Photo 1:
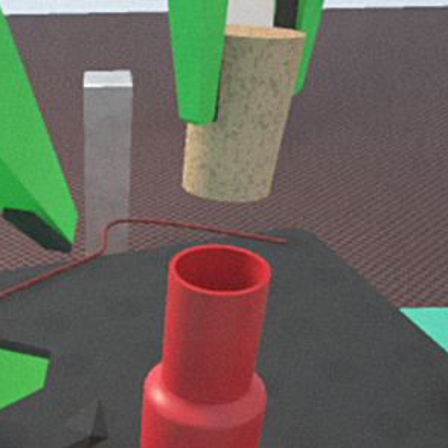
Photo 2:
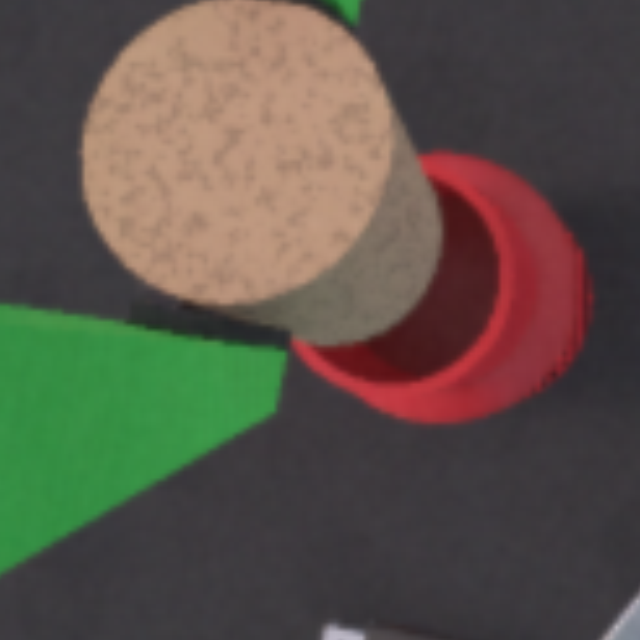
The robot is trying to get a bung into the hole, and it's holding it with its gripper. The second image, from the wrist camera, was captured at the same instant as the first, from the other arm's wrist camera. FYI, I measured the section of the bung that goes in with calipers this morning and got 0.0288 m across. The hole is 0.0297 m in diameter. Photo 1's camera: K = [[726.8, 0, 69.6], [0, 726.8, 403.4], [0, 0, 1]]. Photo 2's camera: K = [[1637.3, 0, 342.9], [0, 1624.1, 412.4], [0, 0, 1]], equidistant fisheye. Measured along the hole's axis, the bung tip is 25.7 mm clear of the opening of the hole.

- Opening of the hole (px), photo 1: (219, 268)
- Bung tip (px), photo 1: (225, 188)
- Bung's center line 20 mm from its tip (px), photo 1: (235, 121)
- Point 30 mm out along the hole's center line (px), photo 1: (230, 181)
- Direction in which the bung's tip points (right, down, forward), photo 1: [-0.04, 0.83, 0.55]
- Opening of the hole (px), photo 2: (391, 276)
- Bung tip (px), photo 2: (330, 235)
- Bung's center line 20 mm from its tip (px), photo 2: (292, 200)
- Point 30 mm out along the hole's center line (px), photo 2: (351, 266)
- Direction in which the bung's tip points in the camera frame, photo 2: [0.20, 0.09, 0.98]
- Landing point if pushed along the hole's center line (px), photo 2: (367, 247)
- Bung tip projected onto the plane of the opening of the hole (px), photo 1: (216, 260)

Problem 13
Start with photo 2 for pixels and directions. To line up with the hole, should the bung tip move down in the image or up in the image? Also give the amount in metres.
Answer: 0.004 m down

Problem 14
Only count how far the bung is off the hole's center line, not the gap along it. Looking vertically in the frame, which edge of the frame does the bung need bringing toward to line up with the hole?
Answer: The bottom edge

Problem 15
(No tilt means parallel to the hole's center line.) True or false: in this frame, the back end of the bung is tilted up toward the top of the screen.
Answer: True
